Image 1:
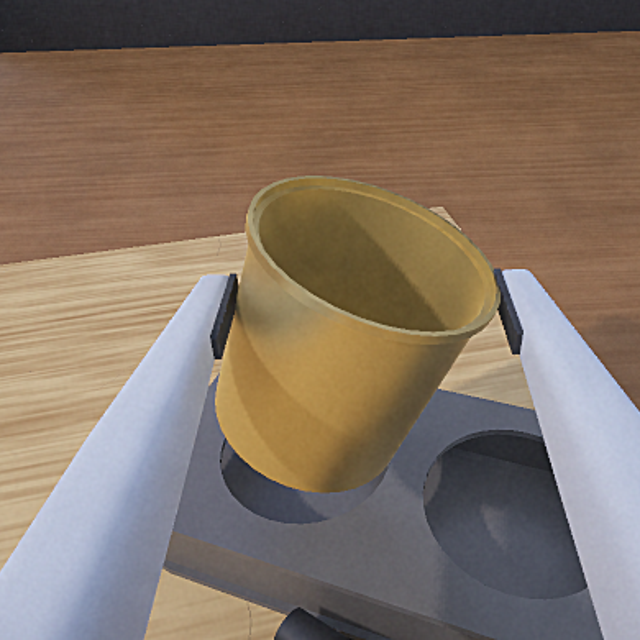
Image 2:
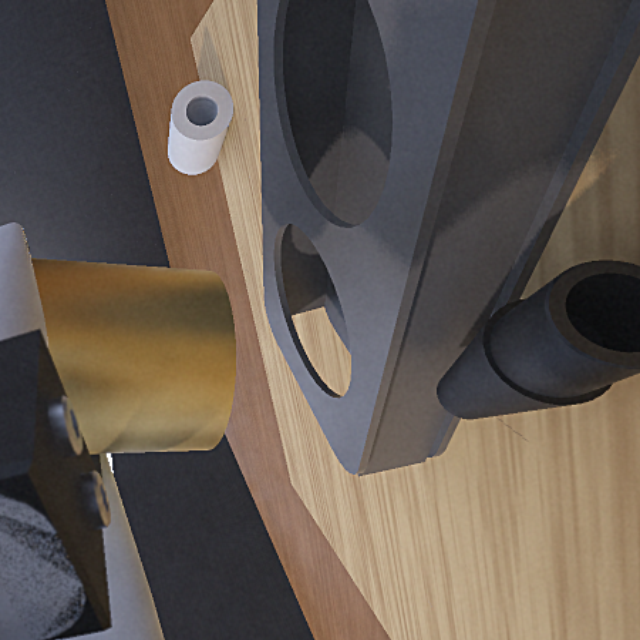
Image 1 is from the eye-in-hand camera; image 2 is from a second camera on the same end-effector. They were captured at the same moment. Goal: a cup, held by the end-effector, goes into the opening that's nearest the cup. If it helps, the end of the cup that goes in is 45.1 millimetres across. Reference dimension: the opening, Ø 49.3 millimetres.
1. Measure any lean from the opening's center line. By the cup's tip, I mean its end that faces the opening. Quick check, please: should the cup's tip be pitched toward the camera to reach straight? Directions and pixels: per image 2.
Yes
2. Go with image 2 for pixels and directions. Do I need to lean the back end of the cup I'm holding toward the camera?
No.
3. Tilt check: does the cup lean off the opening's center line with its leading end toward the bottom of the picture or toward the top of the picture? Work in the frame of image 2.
Down
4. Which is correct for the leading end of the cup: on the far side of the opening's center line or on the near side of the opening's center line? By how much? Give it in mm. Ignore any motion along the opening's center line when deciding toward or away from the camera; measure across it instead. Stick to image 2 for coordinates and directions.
15 mm to the near side
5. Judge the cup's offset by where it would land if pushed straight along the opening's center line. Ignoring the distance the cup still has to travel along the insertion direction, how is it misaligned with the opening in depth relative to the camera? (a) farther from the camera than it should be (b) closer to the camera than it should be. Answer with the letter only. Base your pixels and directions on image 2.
b
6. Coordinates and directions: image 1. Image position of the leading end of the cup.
(309, 408)
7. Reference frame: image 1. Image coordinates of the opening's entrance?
(306, 446)
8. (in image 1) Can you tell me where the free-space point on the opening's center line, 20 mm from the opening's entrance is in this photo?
(301, 396)
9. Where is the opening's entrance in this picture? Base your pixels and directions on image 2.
(307, 311)
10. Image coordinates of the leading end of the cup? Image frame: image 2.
(204, 359)
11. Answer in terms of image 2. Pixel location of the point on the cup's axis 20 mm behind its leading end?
(126, 358)
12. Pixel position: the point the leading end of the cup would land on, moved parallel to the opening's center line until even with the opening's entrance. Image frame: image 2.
(332, 325)
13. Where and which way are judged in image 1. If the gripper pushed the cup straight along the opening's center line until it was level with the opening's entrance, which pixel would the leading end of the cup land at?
(316, 493)
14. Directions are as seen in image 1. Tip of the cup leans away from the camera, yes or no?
Yes
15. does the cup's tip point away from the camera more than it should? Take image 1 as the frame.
yes
